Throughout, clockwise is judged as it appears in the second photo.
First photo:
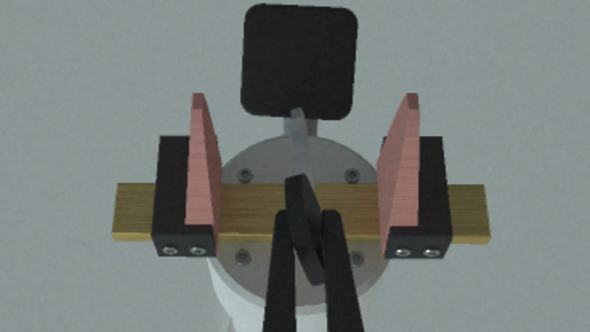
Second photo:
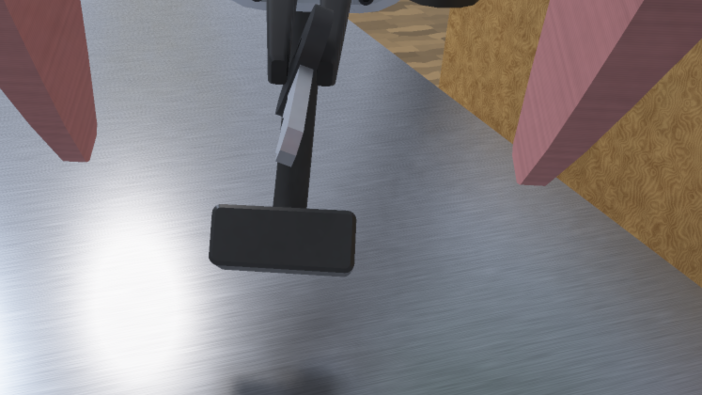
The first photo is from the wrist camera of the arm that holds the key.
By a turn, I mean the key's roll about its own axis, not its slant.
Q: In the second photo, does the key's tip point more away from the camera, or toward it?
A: Toward
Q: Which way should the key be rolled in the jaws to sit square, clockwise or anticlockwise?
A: Anticlockwise
